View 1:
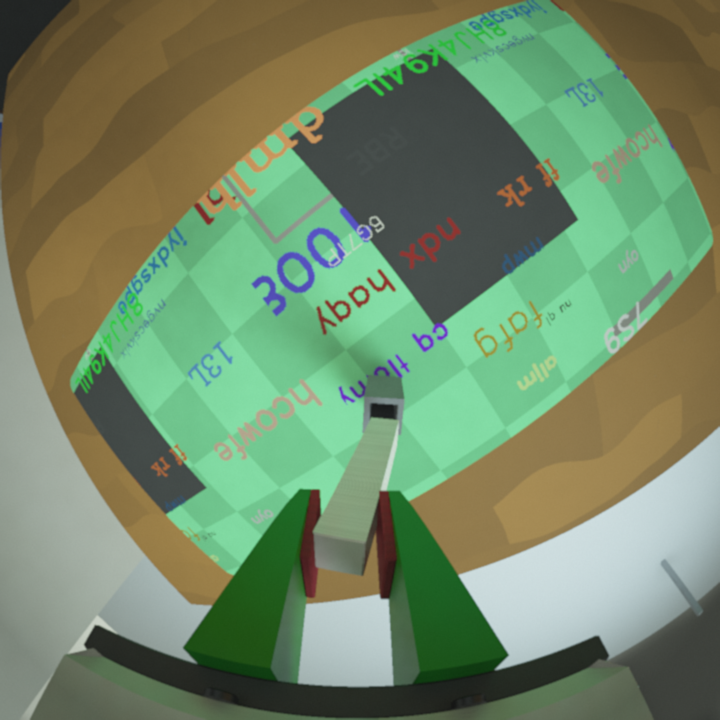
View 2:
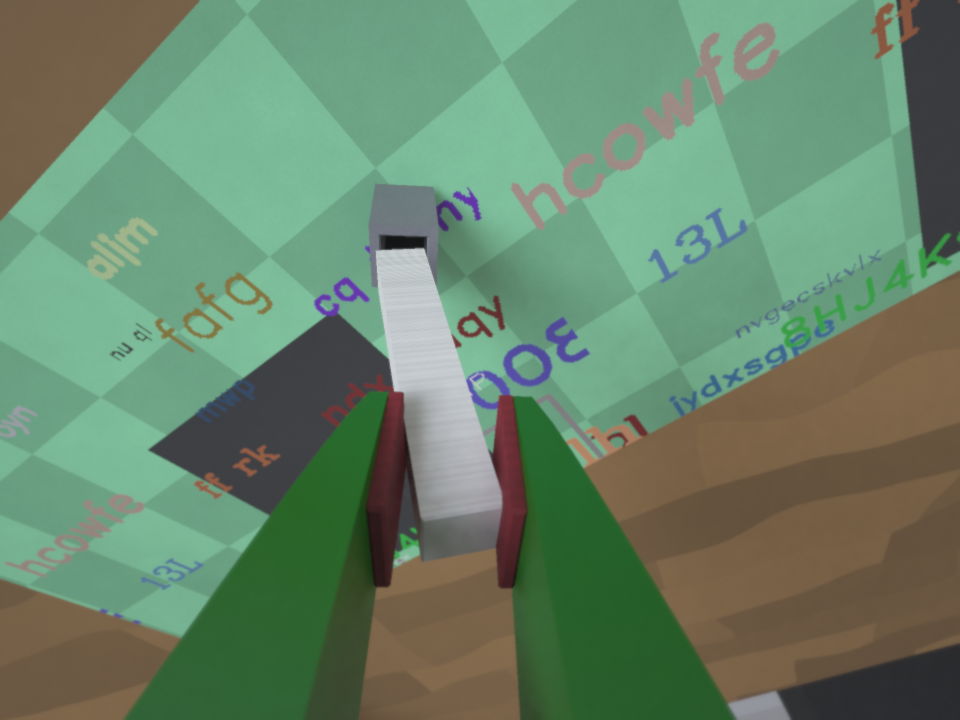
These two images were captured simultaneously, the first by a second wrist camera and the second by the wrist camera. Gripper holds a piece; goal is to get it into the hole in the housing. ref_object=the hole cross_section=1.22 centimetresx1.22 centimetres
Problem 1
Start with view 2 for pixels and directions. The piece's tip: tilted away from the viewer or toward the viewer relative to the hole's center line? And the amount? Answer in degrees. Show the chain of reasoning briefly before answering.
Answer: If it were straight, the piece would be seen about 27° from end-on
It's seen about 31° from end-on
Its back end leans 31 - 27 = 4° away from the viewer, so its tip points toward the viewer
Answer: 4° toward
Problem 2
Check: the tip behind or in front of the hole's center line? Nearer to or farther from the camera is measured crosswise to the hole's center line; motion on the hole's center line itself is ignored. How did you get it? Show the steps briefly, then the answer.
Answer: View 2: tip at (400, 269), hole at (404, 258)
View 1: tip at (384, 431), hole at (383, 416)
Let g be the gap along the axis, d the offset away from view 2's camera, and s the offset to the right in view 2
s ≈ -0.9 mm
In view 2 it looks 2.8 mm out along the axis: 0.43 g + 0.9 d + 0.01 s = 2.8
In view 1 it looks 6.3 mm out along the axis: 0.41 g - 0.91 d - 0.07 s = 6.3
Solving: g = 10.7 mm, d = -2.0 mm
Answer: In front
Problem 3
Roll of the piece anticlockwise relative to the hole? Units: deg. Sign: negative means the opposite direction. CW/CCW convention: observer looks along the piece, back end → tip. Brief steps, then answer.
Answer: Across its tip, its midline runs from (377, 271) to (423, 268)
Matched to the hole, that would run from (377, 270) to (423, 268)
So it's rolled about 1° anticlockwise
Answer: 1
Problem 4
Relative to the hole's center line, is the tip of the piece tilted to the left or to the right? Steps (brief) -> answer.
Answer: Tip at (400, 269)
50 mm back along its center line: (433, 413)
If it were straight, that would be at (397, 402)
The difference has a component of 37.2 px to the right
At about 5.78 px/mm, that's 37.2 / 5.78 = 6.4 mm
Its back end leans asin(6.4 / 50) = 7° that way, so its tip points to the left
Answer: Left
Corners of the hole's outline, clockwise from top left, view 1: (370, 403), (397, 404), (395, 429), (368, 427)
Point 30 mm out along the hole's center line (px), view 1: (382, 449)
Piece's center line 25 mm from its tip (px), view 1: (374, 458)
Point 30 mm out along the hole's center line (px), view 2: (403, 317)
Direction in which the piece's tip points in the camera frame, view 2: [-0.24, -0.65, 0.72]
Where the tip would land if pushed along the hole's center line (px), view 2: (401, 251)
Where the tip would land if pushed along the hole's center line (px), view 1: (384, 420)
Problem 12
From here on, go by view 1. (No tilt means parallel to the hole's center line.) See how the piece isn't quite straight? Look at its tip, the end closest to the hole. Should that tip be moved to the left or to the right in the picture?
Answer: Left
